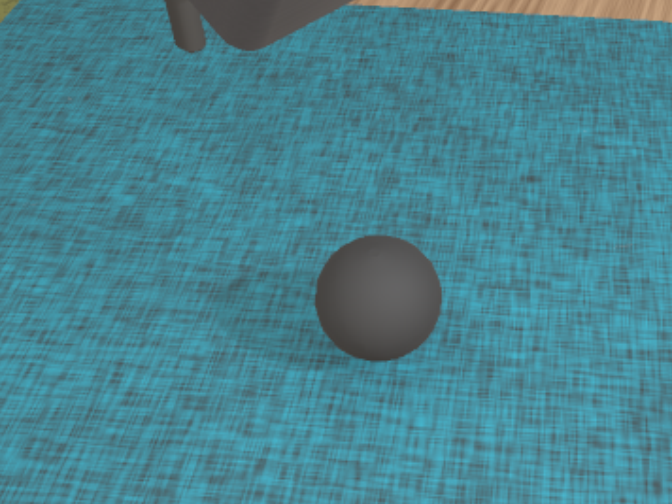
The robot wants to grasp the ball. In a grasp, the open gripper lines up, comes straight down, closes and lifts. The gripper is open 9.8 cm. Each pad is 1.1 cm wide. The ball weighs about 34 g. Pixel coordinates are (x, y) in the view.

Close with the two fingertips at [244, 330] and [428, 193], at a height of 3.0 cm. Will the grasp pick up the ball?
No.
